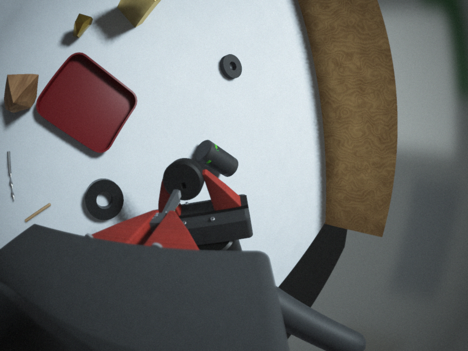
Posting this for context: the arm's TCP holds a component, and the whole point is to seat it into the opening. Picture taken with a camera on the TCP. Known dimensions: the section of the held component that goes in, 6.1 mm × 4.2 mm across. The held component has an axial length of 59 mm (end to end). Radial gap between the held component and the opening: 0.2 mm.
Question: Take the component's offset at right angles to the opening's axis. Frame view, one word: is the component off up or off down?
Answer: up
